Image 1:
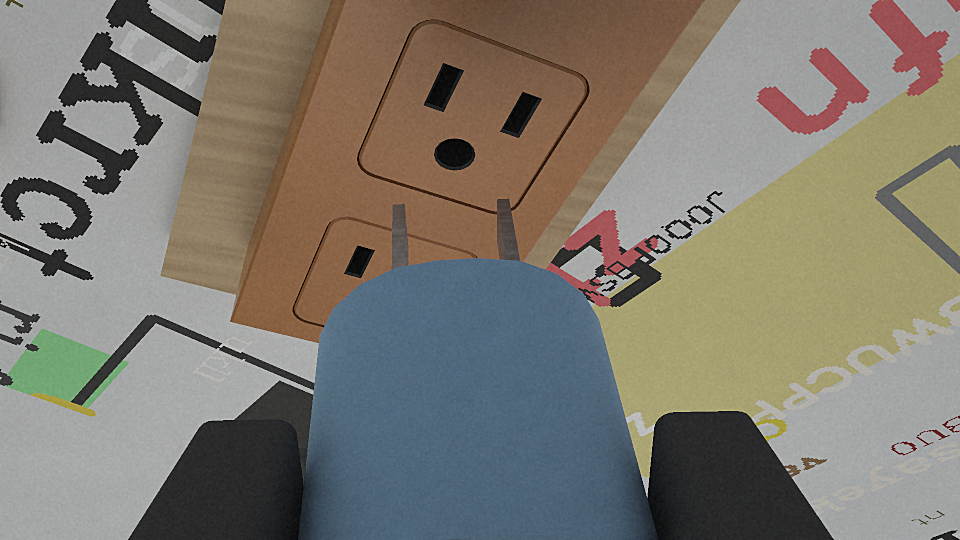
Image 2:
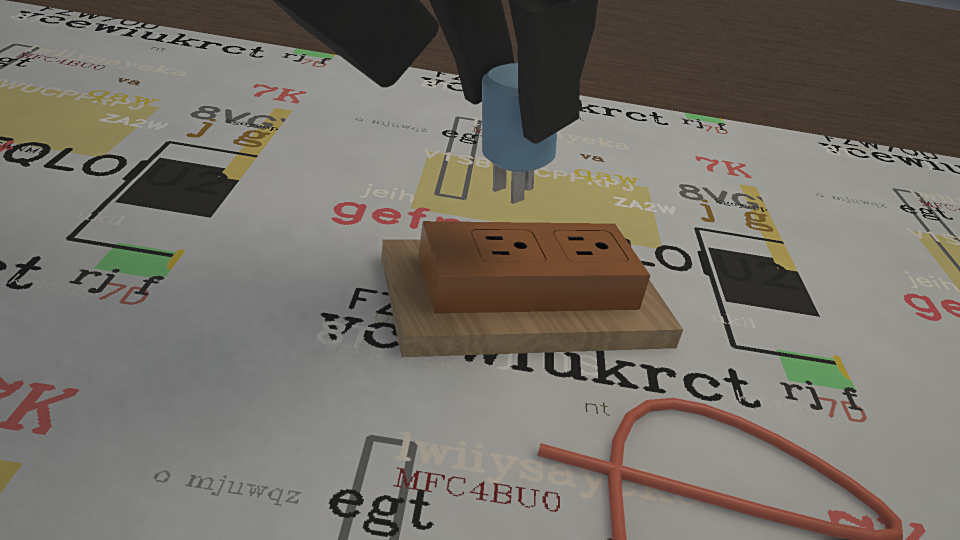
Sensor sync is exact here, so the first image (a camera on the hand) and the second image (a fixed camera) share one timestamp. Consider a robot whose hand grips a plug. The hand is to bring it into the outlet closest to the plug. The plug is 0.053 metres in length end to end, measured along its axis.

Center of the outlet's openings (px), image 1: (469, 127)
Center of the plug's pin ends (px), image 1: (453, 253)
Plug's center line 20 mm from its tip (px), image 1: (461, 365)
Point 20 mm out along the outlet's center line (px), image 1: (470, 216)
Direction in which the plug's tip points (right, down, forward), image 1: [-0.07, -0.63, 0.77]
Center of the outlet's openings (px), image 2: (508, 245)
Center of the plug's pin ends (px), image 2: (517, 192)
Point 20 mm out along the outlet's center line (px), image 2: (515, 207)
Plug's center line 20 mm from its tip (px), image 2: (518, 150)
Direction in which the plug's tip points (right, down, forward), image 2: [0.00, 0.82, 0.58]
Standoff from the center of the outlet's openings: 29 mm
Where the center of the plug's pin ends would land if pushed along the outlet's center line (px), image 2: (506, 248)
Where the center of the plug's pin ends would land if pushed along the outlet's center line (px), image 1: (453, 113)

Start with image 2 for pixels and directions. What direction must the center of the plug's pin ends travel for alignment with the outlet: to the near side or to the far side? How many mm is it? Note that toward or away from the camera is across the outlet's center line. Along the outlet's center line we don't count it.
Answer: 3 mm to the far side

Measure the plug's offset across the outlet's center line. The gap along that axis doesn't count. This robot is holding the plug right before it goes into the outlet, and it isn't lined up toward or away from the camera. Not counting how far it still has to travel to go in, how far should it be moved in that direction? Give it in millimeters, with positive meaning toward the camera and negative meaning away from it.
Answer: -3 mm

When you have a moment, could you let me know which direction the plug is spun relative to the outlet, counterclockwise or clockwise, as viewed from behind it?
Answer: Counterclockwise

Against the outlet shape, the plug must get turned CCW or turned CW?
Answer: CW

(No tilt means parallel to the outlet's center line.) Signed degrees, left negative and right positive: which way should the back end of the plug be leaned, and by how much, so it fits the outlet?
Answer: +8°

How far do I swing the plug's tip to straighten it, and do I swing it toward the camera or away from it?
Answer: 3°, toward the camera

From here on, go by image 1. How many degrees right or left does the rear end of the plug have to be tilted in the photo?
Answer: 3° left.

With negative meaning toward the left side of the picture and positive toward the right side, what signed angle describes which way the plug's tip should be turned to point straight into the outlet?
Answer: +3°
